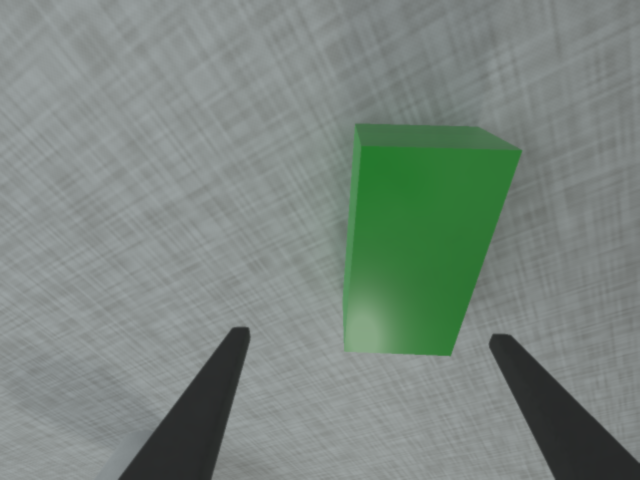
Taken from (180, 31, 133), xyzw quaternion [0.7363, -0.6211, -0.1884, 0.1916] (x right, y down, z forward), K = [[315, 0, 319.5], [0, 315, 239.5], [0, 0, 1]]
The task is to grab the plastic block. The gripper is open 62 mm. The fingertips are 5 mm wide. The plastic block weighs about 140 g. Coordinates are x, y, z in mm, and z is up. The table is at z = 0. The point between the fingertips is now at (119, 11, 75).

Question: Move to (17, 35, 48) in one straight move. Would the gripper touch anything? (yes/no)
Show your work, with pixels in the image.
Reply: Path of the gripper's tip: (368, 335) to (265, 427)
Height above the table: 75 mm to 48 mm
Nothing is in the way.
Answer: no

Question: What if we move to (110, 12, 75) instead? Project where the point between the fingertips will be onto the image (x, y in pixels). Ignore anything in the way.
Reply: (354, 356)

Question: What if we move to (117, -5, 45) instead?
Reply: (402, 277)

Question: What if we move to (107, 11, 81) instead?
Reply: (359, 385)

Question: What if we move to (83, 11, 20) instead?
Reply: (339, 295)

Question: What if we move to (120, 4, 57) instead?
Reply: (385, 290)

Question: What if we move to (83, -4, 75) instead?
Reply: (386, 419)

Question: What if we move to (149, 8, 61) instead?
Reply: (404, 210)

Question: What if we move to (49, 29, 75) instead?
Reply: (275, 457)
